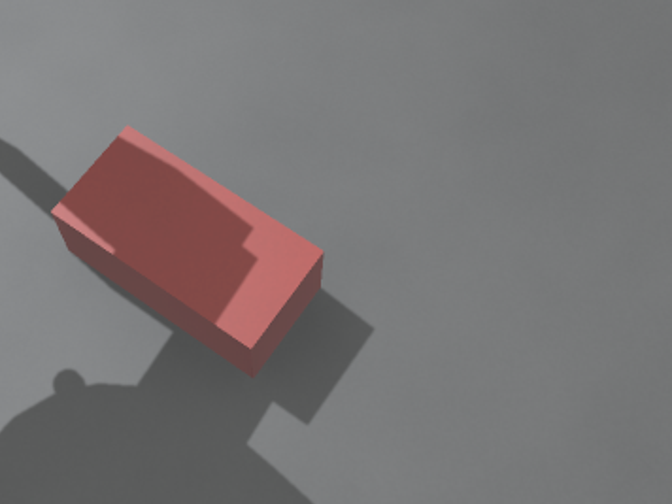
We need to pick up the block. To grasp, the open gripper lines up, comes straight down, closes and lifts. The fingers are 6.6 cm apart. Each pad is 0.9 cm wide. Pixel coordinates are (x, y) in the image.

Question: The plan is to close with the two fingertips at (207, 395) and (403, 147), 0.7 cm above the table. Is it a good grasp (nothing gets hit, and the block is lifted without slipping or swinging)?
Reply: Yes.
